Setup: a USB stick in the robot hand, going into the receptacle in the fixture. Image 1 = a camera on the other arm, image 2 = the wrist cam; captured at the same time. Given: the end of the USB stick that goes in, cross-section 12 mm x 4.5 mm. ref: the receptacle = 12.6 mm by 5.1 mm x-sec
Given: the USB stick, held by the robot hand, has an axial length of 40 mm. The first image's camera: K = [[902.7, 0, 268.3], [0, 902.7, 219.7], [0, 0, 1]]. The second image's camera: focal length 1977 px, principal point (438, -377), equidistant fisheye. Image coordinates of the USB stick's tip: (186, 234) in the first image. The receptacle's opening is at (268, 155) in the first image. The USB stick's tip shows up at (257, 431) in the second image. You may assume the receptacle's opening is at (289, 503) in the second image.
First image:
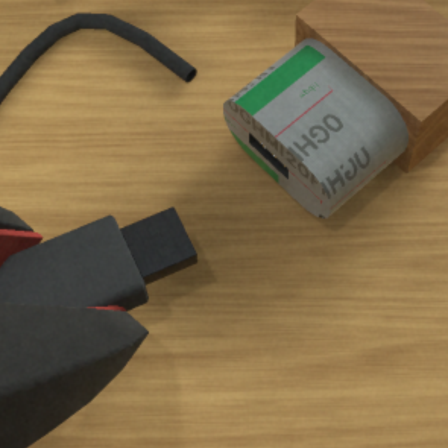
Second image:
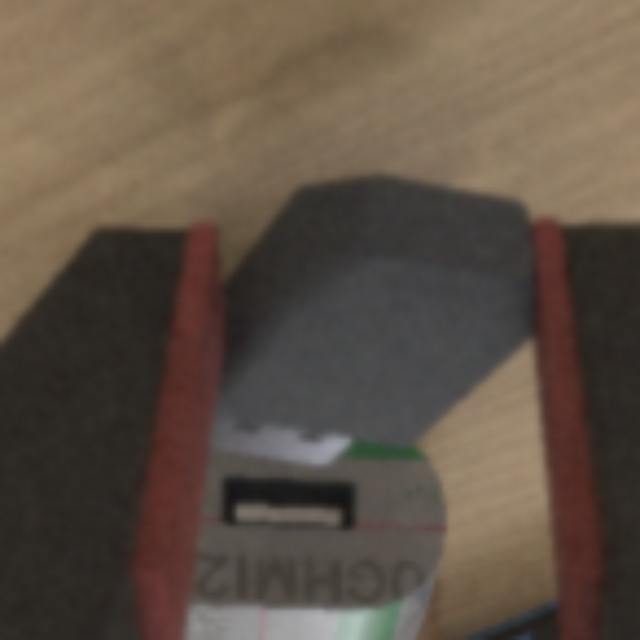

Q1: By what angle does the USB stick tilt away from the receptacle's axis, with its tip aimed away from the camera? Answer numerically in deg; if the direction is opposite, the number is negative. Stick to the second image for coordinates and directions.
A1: 1
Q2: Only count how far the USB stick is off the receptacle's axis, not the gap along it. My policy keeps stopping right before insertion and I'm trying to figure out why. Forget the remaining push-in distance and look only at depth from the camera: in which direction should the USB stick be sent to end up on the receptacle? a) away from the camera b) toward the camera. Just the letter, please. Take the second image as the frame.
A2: a
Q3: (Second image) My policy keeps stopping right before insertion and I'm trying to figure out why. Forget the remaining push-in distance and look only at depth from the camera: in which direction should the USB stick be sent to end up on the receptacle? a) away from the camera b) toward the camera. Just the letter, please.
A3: a
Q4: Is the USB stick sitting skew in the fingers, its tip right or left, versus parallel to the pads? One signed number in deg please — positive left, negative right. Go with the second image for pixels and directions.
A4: 23
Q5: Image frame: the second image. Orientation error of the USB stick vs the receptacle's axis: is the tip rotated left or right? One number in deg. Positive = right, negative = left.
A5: -17
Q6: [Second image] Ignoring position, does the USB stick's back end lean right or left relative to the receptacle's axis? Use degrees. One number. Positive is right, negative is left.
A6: 17
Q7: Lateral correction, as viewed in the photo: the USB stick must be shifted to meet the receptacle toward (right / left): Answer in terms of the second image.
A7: Right
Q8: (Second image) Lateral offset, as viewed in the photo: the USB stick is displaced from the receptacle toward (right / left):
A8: Left
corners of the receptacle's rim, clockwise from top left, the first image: (248, 131), (288, 169), (288, 180), (249, 143)
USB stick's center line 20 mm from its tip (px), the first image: (94, 273)
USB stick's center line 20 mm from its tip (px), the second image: (344, 340)
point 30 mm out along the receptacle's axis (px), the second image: (303, 369)
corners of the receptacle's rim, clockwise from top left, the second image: (222, 475), (356, 481), (356, 530), (220, 524)
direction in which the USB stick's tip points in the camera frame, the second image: [-0.39, 0.66, 0.65]
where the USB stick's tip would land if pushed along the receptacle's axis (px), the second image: (250, 541)
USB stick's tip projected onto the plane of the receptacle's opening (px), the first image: (279, 157)
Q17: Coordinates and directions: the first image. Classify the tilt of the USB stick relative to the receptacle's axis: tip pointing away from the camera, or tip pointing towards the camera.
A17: towards
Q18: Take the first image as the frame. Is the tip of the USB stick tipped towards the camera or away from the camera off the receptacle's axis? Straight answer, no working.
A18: towards
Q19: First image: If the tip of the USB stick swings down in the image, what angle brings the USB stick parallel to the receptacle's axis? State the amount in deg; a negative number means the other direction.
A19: -17
